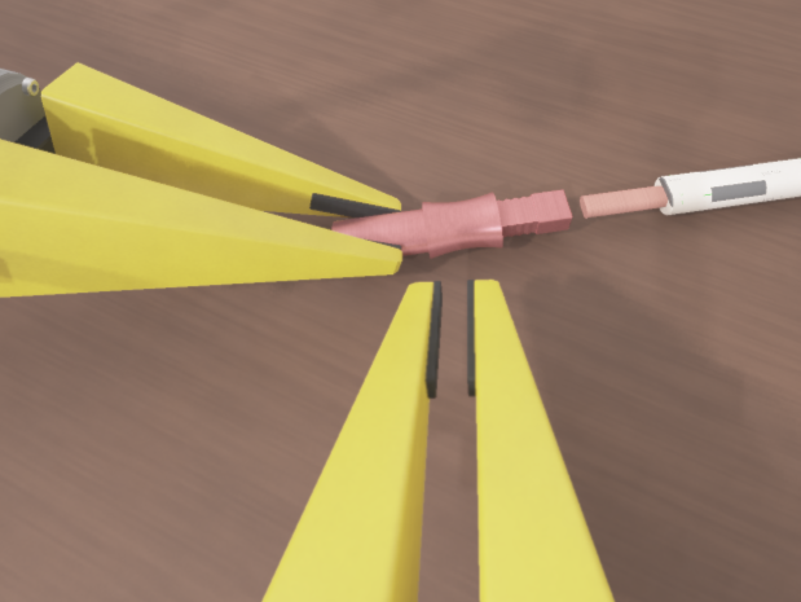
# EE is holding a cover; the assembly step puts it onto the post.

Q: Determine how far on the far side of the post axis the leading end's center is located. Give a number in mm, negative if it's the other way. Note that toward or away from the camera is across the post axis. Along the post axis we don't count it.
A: 0.0
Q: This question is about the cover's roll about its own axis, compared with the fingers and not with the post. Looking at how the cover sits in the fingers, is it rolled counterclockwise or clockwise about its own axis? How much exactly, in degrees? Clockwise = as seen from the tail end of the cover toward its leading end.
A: clockwise, 16°
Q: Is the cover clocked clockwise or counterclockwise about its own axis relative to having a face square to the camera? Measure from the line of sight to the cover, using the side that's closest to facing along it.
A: counterclockwise
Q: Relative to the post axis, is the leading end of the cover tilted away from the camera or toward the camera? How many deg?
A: 0°
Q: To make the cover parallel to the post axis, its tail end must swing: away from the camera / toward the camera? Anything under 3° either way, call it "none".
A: none
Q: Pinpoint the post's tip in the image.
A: (583, 207)
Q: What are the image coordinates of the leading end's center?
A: (566, 209)
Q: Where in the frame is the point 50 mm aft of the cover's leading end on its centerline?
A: (439, 228)
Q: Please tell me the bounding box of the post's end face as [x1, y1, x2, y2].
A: [579, 196, 587, 218]
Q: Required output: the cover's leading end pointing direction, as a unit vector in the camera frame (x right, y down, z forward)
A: [0.98, -0.15, 0.12]
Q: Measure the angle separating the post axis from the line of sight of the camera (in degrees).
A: 72°
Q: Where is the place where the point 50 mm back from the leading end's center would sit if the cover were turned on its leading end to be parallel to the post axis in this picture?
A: (439, 227)
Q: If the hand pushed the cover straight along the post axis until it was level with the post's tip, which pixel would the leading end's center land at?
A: (583, 207)
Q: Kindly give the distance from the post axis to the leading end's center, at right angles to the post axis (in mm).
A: 0.1 mm
